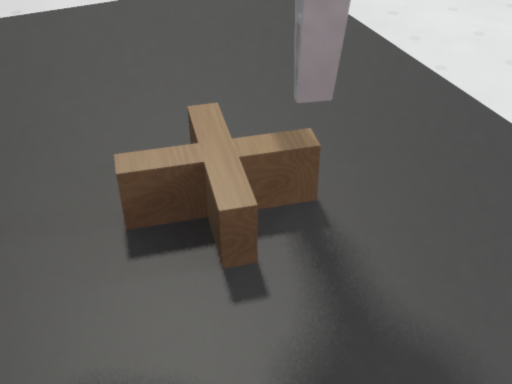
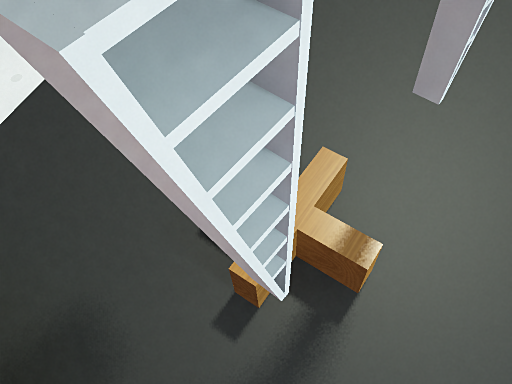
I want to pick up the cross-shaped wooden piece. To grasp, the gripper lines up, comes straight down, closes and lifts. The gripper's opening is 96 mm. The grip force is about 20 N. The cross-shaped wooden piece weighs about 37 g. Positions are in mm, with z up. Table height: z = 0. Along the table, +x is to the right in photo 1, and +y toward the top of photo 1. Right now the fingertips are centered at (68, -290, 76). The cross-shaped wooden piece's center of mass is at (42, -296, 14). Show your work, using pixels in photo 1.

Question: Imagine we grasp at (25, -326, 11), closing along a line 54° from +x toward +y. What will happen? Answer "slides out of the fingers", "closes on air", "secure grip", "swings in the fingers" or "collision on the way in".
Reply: Open fingertips: (78, 305) and (246, 172)
Their height above the table: 11 mm
Way in: a finger hits the cross-shaped wooden piece at (253, 137).
Answer: collision on the way in
